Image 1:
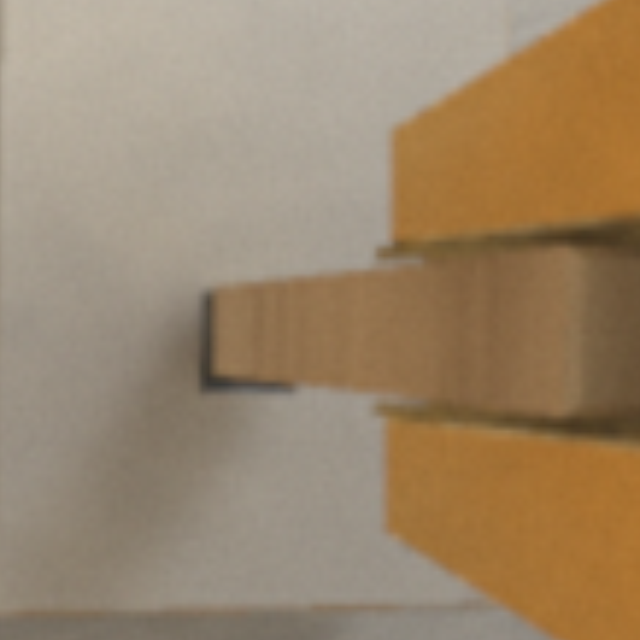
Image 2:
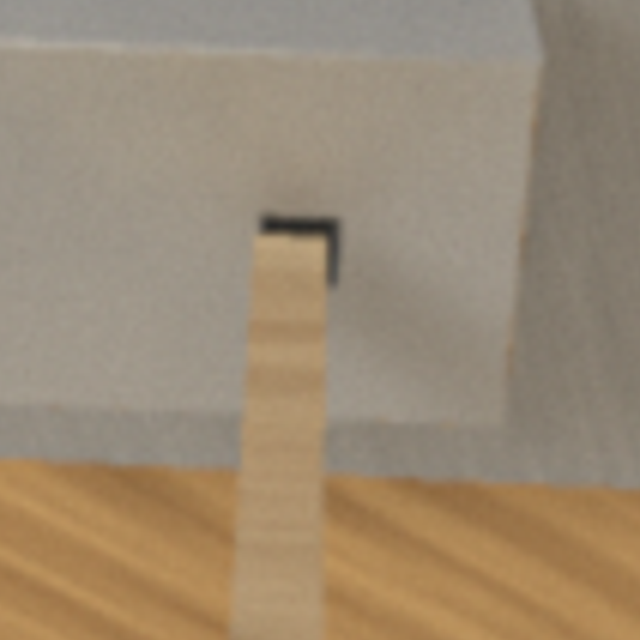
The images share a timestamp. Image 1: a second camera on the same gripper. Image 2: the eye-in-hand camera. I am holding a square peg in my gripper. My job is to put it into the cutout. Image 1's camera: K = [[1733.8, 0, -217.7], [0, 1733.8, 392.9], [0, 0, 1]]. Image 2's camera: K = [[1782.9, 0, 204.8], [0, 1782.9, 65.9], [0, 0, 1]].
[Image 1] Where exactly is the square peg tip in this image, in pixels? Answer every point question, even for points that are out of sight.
(257, 330)

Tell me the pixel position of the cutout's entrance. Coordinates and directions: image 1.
(249, 342)

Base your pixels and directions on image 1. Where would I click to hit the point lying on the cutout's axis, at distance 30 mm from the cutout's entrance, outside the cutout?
(434, 346)

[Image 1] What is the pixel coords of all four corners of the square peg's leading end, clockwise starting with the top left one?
(219, 292), (297, 292), (295, 369), (218, 368)

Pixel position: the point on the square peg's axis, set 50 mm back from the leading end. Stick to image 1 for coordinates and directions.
(483, 331)

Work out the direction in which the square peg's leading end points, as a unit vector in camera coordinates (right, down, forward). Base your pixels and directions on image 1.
[0.03, -0.04, 1.00]

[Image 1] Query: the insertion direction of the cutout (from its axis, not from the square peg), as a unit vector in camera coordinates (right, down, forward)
[-0.15, -0.04, 0.99]

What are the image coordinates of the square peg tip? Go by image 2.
(289, 259)

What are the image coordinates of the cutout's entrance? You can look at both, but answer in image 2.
(299, 251)

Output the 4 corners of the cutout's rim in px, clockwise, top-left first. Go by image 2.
(259, 215), (341, 218), (338, 286), (257, 282)

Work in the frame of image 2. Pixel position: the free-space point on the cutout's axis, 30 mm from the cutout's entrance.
(294, 440)

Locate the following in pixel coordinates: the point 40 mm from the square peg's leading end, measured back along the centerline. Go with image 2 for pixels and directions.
(277, 589)

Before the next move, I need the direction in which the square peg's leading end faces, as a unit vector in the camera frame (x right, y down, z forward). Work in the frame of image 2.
[0.06, -0.62, 0.79]

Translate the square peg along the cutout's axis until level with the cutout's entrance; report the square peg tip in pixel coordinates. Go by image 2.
(290, 250)

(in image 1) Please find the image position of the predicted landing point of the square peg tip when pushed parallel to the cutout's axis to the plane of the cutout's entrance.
(249, 330)

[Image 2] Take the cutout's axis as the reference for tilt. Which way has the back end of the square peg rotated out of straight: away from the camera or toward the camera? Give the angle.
Away from the camera, 10.1°

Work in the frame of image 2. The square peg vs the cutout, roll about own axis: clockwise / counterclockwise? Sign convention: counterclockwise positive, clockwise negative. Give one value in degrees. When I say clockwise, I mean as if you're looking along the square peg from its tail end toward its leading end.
0.0

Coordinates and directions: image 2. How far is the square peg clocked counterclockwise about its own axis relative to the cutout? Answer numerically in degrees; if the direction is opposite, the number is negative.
0.0

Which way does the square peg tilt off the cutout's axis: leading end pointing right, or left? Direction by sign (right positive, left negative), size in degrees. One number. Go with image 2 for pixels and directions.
0.1
